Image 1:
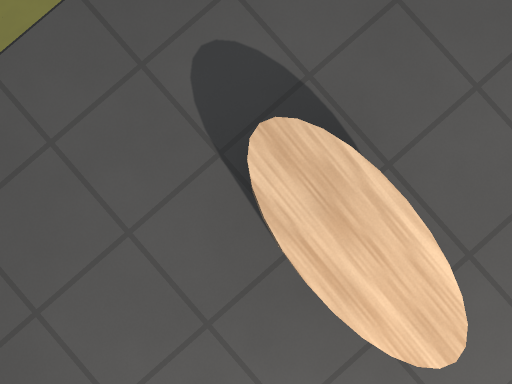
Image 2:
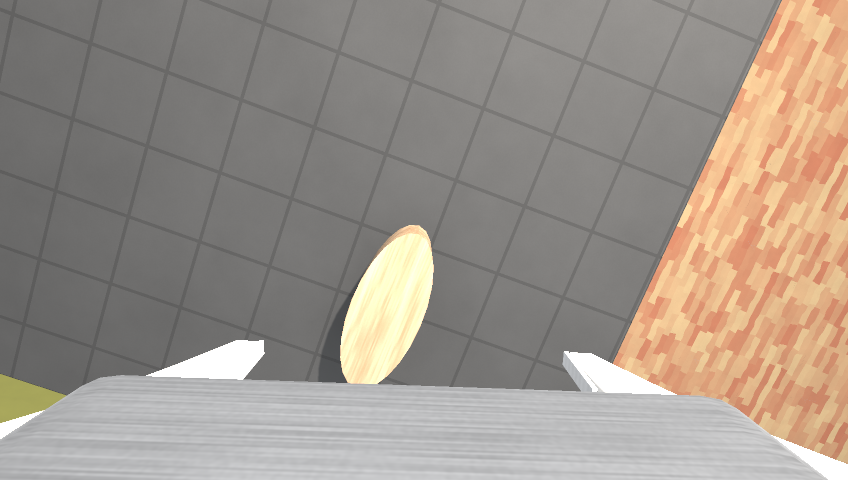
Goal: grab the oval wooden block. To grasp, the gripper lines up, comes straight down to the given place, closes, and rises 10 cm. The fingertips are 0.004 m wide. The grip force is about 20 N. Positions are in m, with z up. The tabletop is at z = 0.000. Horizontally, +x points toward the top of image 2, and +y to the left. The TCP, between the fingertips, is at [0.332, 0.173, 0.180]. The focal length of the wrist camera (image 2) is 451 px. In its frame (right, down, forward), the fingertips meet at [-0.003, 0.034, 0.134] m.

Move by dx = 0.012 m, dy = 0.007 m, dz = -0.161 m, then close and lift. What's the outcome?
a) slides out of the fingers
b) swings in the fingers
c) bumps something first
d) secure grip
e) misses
a

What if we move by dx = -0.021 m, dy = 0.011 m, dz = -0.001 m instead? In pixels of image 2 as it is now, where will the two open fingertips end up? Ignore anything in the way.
[231, 410] and [522, 420]

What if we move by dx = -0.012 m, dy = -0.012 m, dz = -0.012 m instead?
[316, 368] and [587, 377]

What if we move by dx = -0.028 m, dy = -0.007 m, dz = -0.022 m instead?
[310, 397] and [559, 405]
